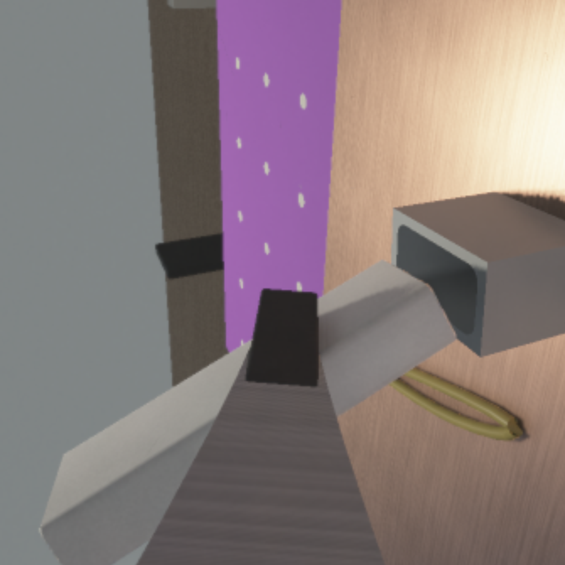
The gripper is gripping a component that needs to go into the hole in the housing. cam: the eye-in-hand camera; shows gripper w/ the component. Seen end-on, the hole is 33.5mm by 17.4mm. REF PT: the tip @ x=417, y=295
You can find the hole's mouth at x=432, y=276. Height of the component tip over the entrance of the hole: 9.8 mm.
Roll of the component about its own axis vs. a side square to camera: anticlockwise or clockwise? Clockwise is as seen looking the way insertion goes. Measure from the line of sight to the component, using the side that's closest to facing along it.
Clockwise
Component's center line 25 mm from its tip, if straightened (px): x=316, y=318
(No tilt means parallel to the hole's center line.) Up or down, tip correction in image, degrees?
Down 18.9°
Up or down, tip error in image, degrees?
Up 18.9°
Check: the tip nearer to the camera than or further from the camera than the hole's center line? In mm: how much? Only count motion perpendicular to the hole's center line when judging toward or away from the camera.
7.6 mm nearer
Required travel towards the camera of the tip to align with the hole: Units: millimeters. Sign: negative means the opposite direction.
-7.6
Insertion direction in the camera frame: [0.91, -0.12, 0.39]
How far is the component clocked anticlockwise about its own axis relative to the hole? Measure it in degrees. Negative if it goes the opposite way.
14.8
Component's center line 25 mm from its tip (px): x=322, y=355
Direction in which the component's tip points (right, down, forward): [0.85, -0.49, 0.16]
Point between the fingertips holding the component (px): x=283, y=361
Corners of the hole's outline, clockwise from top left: x=397, y=220, x=478, y=269, x=473, y=340, x=395, y=281
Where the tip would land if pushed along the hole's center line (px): x=453, y=287
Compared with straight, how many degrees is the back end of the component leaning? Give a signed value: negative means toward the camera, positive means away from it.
+17.2°
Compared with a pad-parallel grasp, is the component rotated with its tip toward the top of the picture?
Yes
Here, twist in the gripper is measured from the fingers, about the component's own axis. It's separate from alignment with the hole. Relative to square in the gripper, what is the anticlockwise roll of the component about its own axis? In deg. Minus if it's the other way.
14.1
